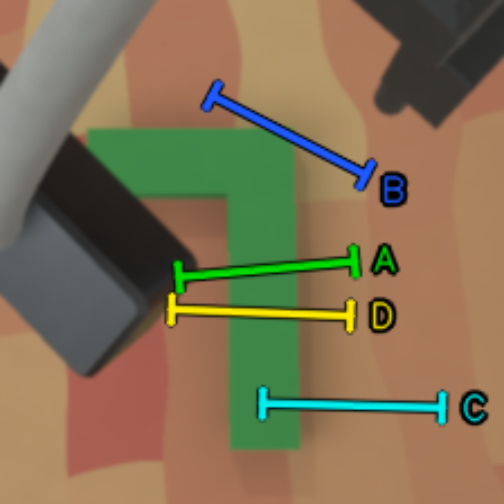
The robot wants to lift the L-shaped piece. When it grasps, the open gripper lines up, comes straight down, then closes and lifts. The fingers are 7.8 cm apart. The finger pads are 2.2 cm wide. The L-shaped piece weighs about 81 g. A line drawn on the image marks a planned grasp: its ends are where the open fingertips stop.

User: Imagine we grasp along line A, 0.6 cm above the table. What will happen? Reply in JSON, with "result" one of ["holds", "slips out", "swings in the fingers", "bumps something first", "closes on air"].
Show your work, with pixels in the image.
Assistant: Open fingertips: [178, 277] and [354, 261]
Way in: clear.
The fingers overlap it by 1.0 cm from their tips.
Width at the pads: 3.0 cm
Once gripped, the pads press on it head-on.
Weight: about 81 g
Center of mass: [228, 246], 1.8 cm horizontally from the middle of where it's gripped
The pads can hold that.
Answer: {"result": "holds"}
